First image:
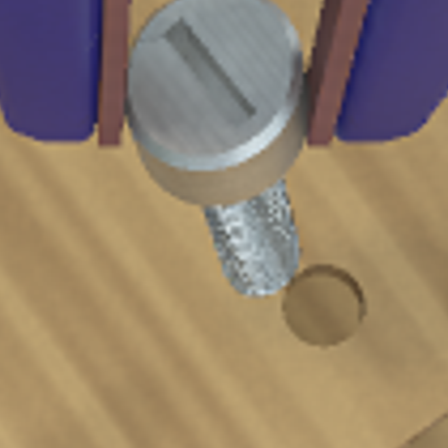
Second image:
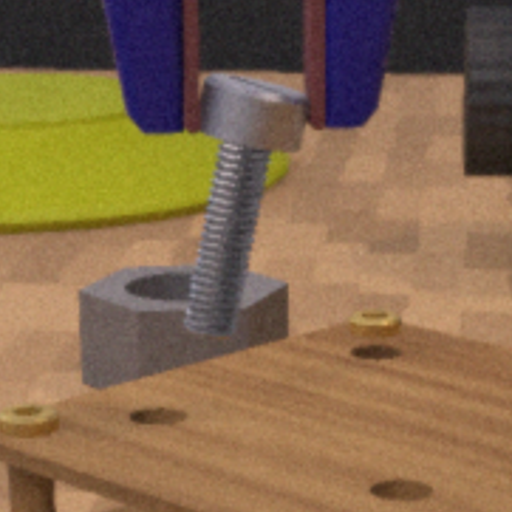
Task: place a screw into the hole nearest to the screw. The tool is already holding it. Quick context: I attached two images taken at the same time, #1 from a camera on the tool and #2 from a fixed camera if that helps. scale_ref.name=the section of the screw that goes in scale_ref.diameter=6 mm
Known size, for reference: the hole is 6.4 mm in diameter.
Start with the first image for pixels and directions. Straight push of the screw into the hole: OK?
Not yet. Swing the screw's rear end 12° to the right and 3° further from the camera, pivoting on its bottom. Shift the screw 0.5 cm to the right and 0.2 cm further from the camera. Then push it straight in.
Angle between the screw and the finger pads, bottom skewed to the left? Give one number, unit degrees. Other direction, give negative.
-12
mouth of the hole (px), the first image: (323, 305)
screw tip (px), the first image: (261, 258)
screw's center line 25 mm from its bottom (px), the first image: (213, 87)
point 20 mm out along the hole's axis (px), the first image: (360, 184)
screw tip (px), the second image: (208, 331)
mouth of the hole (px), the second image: (158, 416)
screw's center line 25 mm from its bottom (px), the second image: (254, 102)
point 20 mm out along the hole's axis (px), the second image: (153, 236)
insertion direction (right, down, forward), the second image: [0.00, 0.93, 0.38]
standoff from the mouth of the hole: 0.9 cm
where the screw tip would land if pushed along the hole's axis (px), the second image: (210, 412)
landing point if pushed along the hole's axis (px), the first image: (249, 310)
